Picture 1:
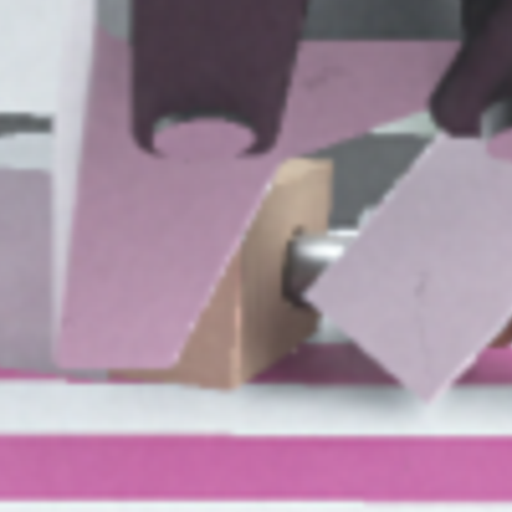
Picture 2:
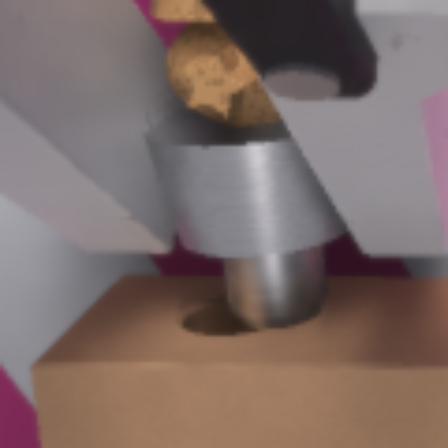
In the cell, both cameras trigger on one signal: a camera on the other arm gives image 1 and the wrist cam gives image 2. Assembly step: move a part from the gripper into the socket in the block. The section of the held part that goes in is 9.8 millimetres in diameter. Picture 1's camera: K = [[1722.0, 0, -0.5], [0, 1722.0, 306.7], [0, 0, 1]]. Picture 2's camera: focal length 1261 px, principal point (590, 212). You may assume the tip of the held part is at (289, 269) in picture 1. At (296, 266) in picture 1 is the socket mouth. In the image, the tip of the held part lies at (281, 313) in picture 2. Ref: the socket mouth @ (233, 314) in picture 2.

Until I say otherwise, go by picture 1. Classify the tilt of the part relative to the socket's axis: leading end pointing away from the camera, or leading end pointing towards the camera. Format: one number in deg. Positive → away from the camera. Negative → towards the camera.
-3
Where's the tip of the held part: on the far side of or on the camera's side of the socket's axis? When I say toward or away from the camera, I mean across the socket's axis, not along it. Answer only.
camera's side
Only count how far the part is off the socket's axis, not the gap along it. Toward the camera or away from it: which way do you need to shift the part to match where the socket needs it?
Away
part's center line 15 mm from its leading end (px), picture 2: (261, 171)
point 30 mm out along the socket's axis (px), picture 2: (208, 19)
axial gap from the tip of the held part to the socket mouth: 0 mm
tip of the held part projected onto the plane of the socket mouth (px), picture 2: (281, 316)
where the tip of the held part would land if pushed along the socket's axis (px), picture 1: (286, 268)
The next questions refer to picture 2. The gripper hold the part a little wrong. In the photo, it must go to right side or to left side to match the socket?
Left side
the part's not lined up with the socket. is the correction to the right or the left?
to the left
